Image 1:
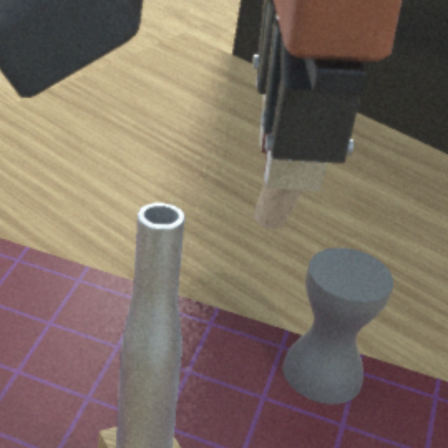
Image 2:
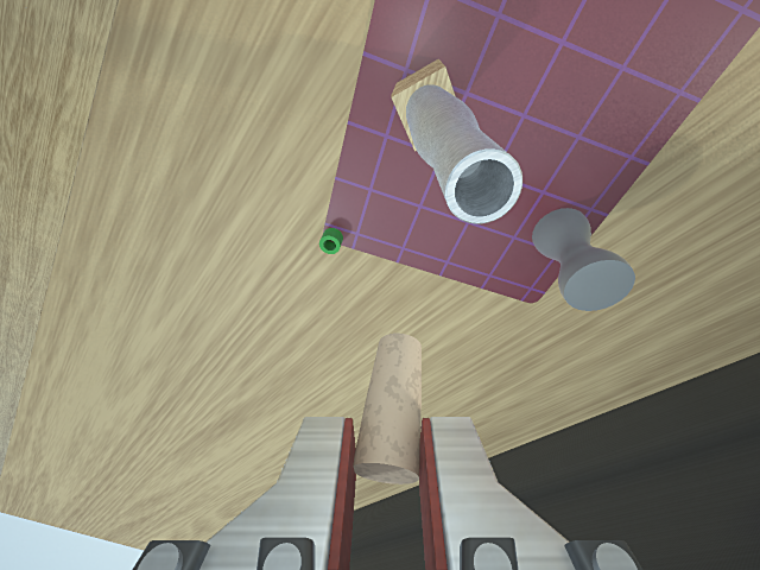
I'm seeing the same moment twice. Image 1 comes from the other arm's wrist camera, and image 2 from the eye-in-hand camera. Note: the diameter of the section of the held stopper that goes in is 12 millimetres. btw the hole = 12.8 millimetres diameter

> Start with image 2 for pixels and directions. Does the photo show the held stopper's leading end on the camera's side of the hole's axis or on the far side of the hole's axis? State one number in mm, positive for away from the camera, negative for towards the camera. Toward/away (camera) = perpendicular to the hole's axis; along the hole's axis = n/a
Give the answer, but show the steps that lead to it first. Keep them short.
Image 2: tip at (400, 345), hole at (484, 189)
Image 1: tip at (268, 218), hole at (161, 215)
Let g be the gap along the axis, d the offset away from image 2's camera, and s the offset to the right in image 2
s ≈ -26.9 mm
In image 2 it looks 18.7 mm out along the axis: 0.42 g + 0.83 d + 0.38 s = 18.7
In image 1 it looks 1.7 mm out along the axis: 0.84 g + 0.16 d + 0.52 s = 1.7
Solving: g = 13.3 mm, d = 28.1 mm
Final answer: +28.1
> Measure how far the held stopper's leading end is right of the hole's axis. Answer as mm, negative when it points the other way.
-26.9
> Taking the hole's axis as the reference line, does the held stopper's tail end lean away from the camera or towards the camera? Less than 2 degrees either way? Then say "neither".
away
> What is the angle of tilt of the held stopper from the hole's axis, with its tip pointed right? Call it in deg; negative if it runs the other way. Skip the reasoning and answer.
+10
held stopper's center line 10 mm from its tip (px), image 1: (278, 195)
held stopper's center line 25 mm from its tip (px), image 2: (387, 455)
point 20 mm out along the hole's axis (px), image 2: (512, 230)
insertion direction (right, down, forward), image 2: [0.00, -0.57, 0.82]
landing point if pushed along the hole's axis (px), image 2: (398, 311)
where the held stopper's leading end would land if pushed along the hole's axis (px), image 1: (264, 251)
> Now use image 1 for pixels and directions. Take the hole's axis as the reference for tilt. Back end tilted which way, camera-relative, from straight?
Toward the camera.
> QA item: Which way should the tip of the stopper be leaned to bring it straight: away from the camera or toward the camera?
The tip should be leaned 6° toward the camera.
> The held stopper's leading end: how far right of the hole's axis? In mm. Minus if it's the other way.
+36.0
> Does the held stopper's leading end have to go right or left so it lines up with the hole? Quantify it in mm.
left, 36.0 mm
